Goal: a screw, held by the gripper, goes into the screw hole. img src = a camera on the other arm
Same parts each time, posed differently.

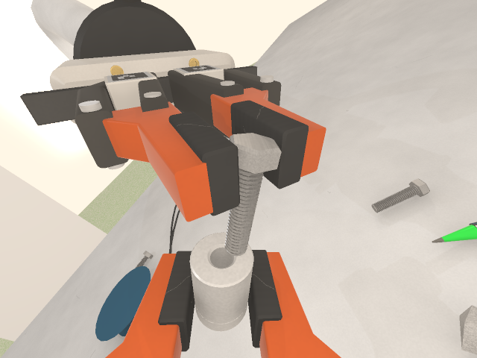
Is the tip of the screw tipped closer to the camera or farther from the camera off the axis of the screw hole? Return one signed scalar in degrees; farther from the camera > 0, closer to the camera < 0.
-3

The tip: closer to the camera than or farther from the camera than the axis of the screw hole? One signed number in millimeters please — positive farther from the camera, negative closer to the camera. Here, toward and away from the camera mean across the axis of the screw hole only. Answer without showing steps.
1

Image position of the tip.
(235, 247)

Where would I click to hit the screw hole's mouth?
(222, 255)

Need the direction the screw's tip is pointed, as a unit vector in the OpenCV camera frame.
[-0.13, 0.86, 0.50]

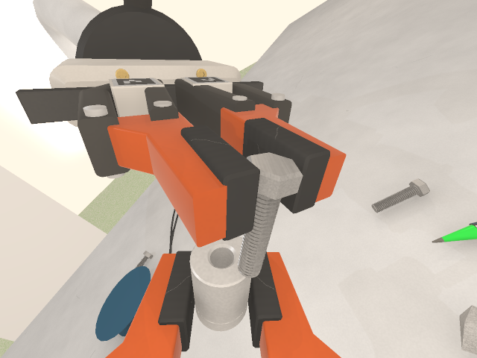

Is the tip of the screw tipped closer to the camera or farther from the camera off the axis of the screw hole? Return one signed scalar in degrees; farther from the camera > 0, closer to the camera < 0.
-3

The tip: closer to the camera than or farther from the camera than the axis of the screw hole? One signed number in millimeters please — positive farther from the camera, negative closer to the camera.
-3

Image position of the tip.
(249, 267)

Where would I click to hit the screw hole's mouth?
(222, 255)

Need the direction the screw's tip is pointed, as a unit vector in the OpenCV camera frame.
[-0.13, 0.85, 0.50]
